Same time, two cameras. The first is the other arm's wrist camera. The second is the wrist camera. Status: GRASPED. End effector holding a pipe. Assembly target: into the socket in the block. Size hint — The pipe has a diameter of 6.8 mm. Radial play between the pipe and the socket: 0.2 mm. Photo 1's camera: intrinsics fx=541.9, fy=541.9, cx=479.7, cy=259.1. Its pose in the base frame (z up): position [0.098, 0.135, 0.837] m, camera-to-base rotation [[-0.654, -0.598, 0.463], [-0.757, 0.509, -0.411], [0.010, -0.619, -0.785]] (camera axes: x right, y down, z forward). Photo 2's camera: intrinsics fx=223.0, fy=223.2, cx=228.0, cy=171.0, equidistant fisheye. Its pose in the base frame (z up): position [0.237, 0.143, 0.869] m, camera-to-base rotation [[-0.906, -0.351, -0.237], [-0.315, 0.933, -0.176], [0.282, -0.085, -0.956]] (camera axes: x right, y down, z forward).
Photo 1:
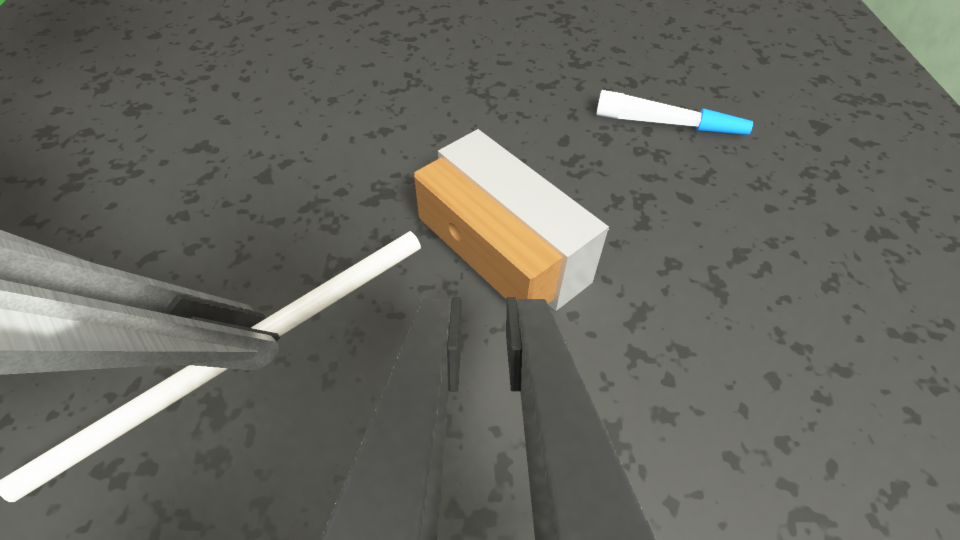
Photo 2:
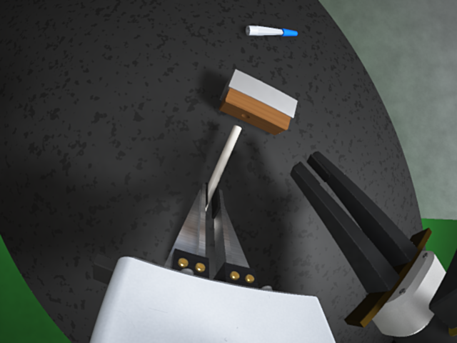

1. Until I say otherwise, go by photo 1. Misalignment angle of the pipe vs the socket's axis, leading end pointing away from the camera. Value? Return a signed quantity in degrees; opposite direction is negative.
-6.0
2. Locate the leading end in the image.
x=414, y=240
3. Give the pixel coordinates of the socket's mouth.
x=455, y=232
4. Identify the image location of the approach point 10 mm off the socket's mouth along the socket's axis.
x=432, y=246
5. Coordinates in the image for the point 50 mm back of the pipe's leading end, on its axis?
x=278, y=324
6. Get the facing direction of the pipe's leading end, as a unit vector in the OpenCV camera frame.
[0.79, -0.52, 0.31]
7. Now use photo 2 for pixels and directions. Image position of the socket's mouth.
x=245, y=116
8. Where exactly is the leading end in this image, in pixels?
x=237, y=127
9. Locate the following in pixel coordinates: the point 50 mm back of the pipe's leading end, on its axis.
x=213, y=182
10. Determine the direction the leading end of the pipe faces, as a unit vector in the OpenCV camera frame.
[0.39, -0.91, 0.11]
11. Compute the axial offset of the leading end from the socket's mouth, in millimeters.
14 mm
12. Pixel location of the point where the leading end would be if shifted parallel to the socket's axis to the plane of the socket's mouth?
x=242, y=113
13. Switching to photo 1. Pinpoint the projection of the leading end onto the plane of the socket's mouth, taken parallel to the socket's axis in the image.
x=447, y=220
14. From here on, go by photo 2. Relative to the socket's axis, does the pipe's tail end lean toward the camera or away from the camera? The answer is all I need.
Away
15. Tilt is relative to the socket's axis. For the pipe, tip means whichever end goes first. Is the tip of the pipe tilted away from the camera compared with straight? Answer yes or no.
no
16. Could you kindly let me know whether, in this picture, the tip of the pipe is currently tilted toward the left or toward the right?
The tip is tilted toward the right.
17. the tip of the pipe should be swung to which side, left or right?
left
